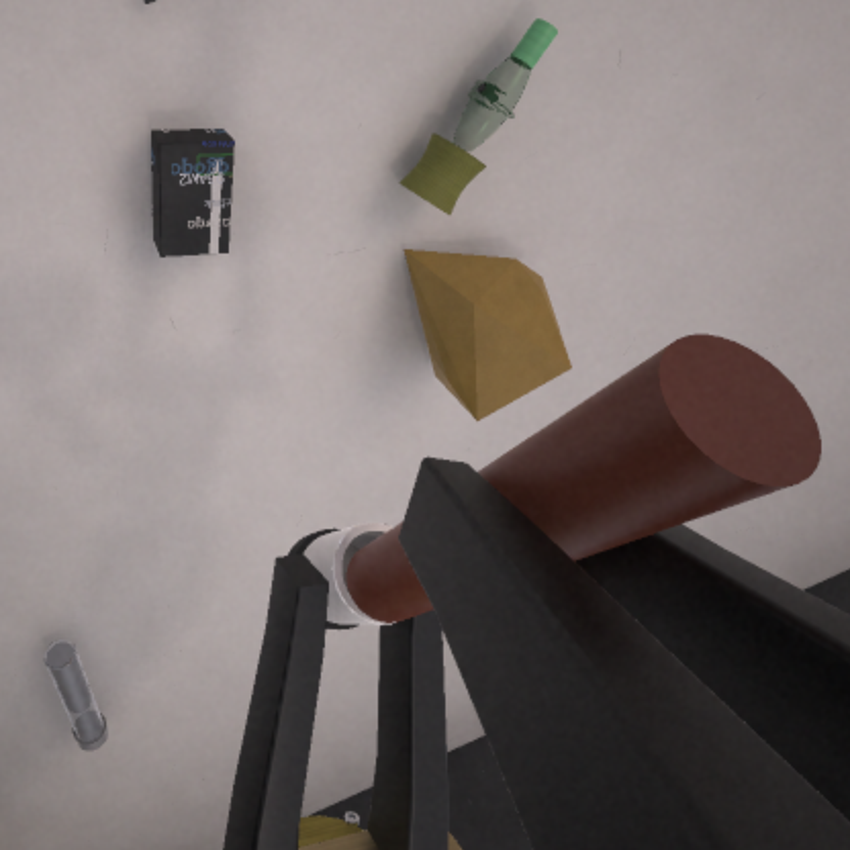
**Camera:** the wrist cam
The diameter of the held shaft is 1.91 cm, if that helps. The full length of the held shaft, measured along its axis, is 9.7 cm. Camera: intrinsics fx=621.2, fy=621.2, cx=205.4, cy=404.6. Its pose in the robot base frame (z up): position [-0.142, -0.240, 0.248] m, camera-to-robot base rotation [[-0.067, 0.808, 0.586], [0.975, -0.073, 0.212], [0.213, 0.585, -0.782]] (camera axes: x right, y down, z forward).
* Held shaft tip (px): [383, 582]
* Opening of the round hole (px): [379, 571]
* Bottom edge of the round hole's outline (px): [387, 614]
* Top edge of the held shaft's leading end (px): [373, 544]
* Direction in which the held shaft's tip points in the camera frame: [-0.16, 0.45, 0.88]
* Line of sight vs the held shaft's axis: 27.1°
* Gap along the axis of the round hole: 1.7 mm
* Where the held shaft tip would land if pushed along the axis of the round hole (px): [379, 583]
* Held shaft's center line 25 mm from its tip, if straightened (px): [442, 576]
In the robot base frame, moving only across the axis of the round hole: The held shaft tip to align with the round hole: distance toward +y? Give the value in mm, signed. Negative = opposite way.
0.5
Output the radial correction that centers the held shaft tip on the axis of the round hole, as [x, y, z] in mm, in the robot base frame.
[-1.5, 0.5, -2.2]
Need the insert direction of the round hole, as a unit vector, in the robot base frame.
[0.81, -0.06, -0.58]
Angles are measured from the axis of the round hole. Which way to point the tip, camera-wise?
Toward the camera.
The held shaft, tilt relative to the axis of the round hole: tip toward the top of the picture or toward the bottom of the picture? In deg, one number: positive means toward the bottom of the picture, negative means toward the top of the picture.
8.7
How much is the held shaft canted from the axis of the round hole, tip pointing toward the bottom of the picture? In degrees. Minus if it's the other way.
8.7
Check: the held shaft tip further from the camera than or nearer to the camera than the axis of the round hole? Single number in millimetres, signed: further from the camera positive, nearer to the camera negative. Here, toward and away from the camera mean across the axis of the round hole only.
-0.5
